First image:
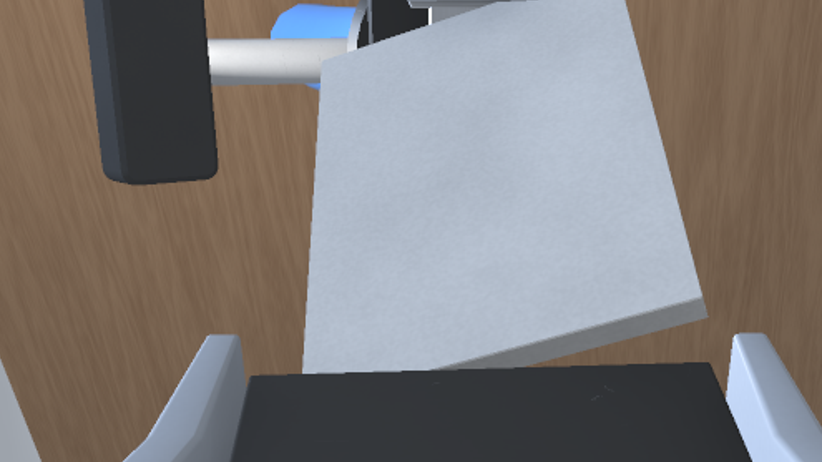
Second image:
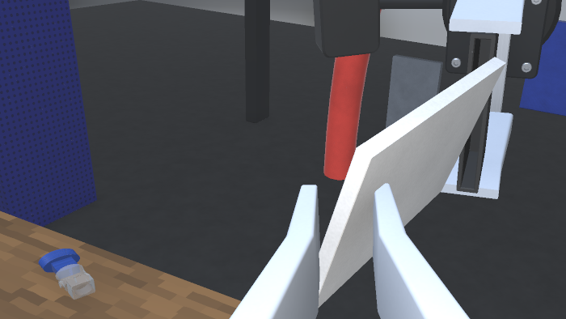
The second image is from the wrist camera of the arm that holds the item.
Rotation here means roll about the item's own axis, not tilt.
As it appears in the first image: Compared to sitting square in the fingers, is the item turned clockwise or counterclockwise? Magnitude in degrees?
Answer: 20° counterclockwise
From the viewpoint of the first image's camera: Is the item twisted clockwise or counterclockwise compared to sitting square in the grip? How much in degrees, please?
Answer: 20° counterclockwise
